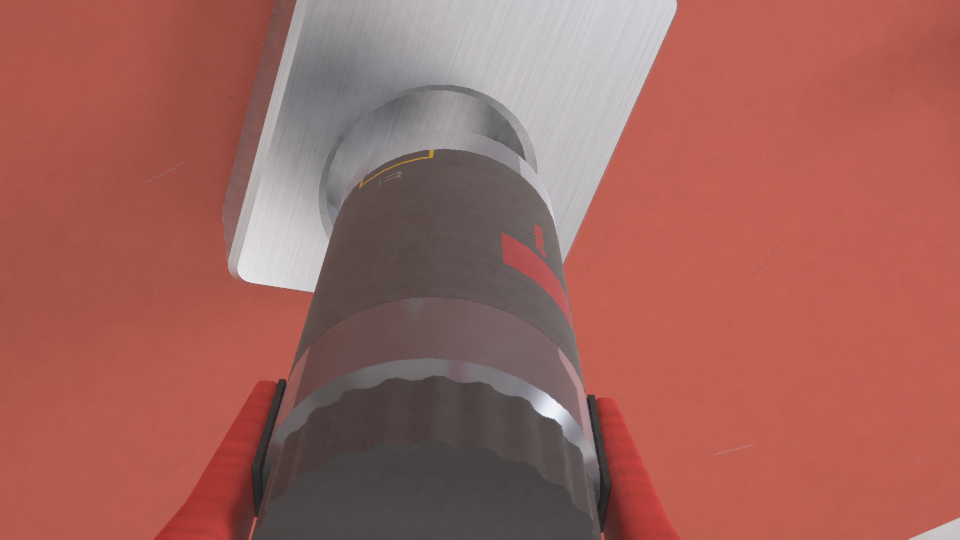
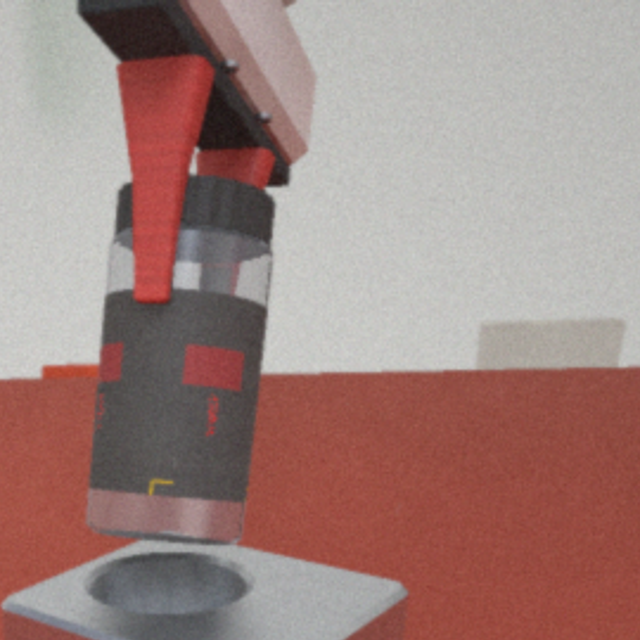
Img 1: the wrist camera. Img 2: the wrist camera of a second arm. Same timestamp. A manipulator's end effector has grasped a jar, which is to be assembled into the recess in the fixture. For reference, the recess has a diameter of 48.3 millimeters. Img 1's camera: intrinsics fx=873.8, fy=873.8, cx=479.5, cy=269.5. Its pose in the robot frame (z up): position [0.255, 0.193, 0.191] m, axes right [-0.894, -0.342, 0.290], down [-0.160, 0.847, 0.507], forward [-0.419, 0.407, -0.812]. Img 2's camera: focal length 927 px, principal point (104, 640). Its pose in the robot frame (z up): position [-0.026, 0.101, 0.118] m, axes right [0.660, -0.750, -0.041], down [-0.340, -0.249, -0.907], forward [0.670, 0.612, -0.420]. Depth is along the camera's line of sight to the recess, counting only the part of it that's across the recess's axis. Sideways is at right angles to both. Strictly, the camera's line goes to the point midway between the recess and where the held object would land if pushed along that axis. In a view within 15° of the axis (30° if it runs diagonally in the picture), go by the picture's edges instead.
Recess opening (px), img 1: (431, 193)
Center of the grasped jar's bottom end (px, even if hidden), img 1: (446, 226)
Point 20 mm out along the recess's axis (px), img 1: (454, 234)
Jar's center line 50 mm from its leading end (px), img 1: (439, 361)
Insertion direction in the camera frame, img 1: [-0.29, -0.51, 0.81]
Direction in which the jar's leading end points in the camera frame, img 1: [-0.01, -0.50, 0.86]
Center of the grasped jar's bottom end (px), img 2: (162, 537)
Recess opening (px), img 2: (168, 580)
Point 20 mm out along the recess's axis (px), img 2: (167, 517)
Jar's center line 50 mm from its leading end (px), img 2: (179, 365)
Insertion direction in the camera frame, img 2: [0.04, 0.91, 0.42]
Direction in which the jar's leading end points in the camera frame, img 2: [-0.09, 0.98, 0.17]
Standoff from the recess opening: 14 mm
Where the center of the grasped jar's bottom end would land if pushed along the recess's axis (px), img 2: (163, 579)
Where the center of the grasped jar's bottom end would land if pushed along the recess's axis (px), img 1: (431, 199)

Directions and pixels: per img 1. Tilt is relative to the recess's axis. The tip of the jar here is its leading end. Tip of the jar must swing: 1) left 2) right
1

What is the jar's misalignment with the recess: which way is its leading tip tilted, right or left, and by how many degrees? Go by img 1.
Right, 14 degrees

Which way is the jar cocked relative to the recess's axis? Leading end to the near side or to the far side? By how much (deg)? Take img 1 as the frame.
Far side, 9 deg

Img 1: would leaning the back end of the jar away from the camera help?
yes

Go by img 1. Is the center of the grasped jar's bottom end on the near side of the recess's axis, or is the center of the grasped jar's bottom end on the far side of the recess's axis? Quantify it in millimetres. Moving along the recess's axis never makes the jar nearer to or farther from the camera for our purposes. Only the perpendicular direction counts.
Far side, 1 mm

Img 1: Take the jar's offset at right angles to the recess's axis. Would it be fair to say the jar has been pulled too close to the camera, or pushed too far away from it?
pushed

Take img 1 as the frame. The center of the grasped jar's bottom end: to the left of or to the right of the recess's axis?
Left

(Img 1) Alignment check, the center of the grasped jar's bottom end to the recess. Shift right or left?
Right

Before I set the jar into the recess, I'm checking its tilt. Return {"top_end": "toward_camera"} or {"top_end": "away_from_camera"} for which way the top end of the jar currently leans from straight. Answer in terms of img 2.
{"top_end": "away_from_camera"}

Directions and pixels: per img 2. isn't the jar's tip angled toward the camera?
yes
